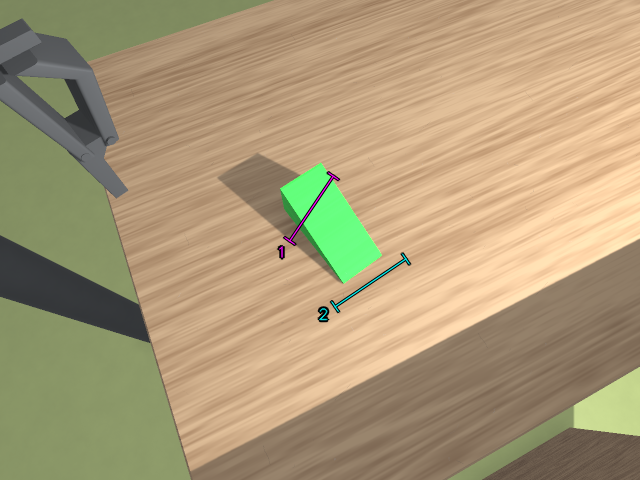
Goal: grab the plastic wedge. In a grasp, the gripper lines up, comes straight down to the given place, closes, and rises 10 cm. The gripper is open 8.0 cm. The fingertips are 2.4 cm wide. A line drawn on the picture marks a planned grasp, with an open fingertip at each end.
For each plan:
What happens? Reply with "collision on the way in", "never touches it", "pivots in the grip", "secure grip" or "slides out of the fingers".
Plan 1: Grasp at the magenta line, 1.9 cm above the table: secure grip
